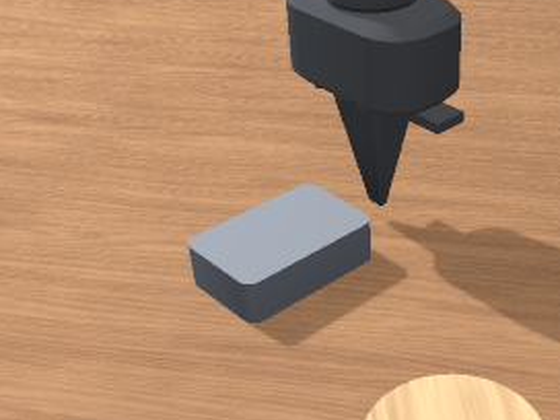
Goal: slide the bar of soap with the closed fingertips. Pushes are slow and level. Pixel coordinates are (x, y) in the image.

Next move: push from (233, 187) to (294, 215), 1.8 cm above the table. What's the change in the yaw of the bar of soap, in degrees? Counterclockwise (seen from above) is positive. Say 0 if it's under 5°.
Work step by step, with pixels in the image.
In the image, it goes mostly right.
The center of mass is at (282, 249). Projected to the push's height, it's at (281, 239).
The push's line passes above the center of mass.
Pushing right, above the center of mass, turns it clockwise.
Answer: -18
